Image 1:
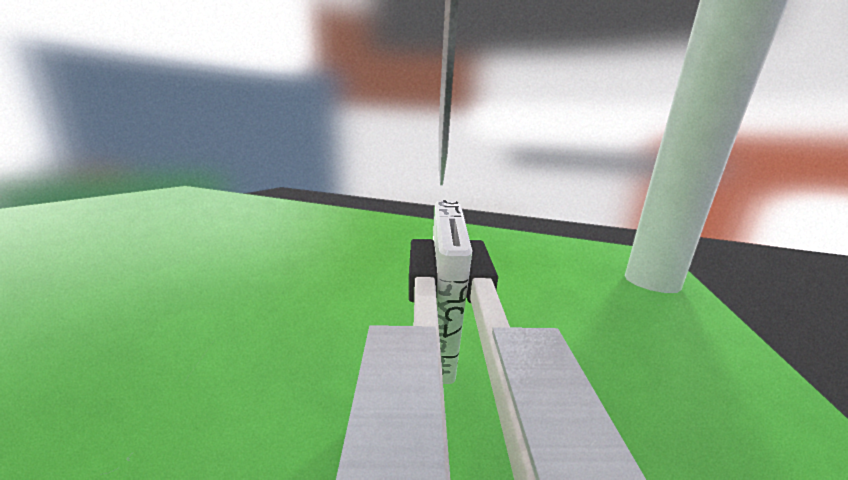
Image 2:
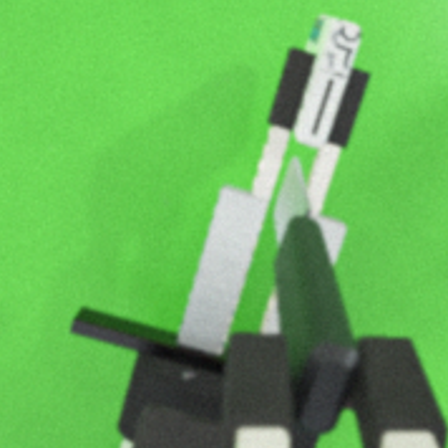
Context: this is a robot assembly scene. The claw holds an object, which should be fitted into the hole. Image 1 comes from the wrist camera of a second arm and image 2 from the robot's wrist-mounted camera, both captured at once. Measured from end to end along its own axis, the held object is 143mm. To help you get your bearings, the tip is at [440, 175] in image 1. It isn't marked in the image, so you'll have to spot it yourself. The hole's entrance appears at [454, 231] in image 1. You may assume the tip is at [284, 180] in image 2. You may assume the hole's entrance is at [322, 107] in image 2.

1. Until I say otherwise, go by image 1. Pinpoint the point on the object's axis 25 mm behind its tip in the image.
[447, 53]
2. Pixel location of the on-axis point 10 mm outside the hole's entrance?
[456, 204]
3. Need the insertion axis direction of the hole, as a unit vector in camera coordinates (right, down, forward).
[-0.03, 0.85, 0.52]
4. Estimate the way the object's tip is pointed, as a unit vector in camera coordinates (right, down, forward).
[-0.03, 0.85, 0.53]
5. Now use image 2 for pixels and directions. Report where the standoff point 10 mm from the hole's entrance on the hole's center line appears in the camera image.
[325, 111]
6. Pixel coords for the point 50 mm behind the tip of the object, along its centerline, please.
[293, 224]
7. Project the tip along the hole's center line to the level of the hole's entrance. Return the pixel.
[281, 163]
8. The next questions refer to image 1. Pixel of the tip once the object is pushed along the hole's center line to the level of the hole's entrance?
[435, 268]
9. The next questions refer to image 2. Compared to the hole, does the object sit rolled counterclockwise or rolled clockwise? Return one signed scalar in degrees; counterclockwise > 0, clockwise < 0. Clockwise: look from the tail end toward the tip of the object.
-1
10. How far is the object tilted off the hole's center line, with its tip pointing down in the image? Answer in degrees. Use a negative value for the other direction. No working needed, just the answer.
-1
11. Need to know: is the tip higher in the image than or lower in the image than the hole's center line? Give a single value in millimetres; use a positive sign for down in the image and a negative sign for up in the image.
18.5
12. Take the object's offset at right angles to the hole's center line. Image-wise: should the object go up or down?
Up
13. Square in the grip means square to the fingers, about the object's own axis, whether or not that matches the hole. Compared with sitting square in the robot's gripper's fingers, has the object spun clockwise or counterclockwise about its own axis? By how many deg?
clockwise, 16°
